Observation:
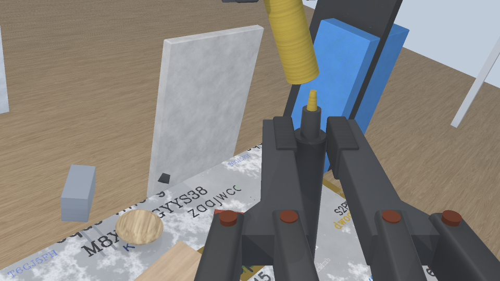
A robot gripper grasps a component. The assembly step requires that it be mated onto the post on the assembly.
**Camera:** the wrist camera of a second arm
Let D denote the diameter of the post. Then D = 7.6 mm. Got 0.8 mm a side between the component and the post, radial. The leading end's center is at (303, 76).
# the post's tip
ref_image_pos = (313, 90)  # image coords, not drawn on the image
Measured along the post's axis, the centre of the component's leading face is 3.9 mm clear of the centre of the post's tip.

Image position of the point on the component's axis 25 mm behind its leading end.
(284, 8)

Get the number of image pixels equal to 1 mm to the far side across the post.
1.1

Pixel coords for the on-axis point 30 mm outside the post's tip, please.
(320, 2)

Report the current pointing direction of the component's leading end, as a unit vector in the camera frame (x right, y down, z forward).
[0.30, 0.79, 0.53]

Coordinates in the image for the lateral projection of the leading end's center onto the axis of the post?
(314, 80)

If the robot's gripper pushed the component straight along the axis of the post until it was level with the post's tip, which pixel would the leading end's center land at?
(302, 86)

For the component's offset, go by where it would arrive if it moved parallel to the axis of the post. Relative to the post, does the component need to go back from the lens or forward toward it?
Forward toward the lens, 3.3 mm.

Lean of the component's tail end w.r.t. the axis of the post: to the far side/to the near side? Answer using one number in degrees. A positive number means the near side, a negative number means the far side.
6.2

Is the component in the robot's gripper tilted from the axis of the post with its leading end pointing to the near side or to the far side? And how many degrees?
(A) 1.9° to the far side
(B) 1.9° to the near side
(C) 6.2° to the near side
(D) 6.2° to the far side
D

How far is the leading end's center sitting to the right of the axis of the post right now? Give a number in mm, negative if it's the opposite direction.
-4.0

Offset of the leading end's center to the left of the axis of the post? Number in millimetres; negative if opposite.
4.0

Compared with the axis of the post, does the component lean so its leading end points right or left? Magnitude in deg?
Right, 16.9°

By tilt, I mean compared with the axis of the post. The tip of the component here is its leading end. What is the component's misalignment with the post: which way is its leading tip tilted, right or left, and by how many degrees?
Right, 16.9 degrees
